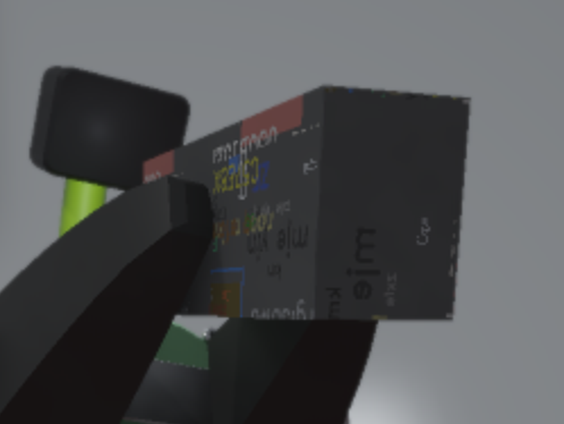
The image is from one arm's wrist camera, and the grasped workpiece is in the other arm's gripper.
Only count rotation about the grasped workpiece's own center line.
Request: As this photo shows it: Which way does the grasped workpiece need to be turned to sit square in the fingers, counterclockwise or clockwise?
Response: clockwise
